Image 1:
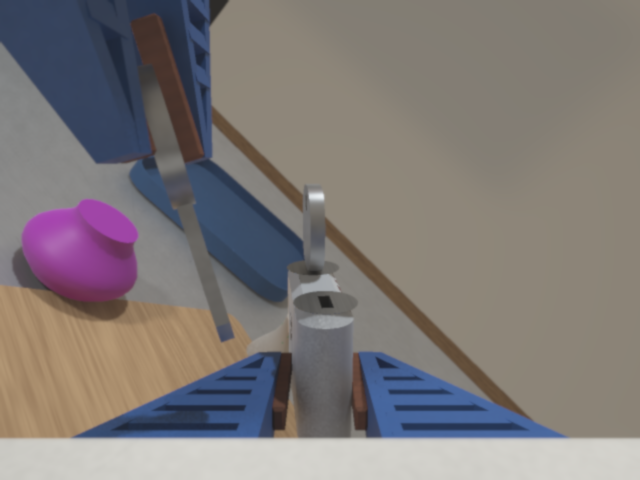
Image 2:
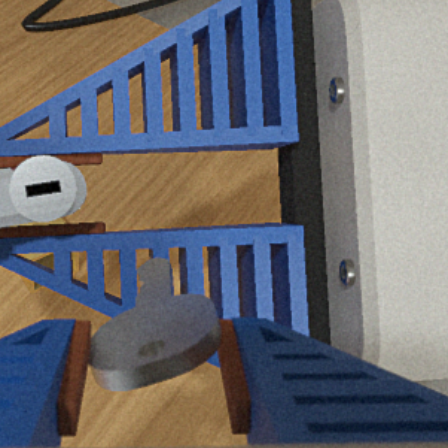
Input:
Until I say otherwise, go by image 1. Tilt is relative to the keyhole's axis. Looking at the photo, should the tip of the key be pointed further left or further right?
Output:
It should be pointed further left.
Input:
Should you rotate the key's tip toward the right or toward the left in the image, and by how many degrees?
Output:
Toward the left, 16°
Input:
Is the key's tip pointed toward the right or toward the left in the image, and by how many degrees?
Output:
Toward the right, 16°
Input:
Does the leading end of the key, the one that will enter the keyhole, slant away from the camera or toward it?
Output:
toward
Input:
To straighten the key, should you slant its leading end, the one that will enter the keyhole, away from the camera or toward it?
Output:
away
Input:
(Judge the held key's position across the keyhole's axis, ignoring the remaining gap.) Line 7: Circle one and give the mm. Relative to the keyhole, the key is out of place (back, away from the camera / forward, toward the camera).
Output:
Forward, toward the camera, 18.7 mm
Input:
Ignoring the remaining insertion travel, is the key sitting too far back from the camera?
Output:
No.
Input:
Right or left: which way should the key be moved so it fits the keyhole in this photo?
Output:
right
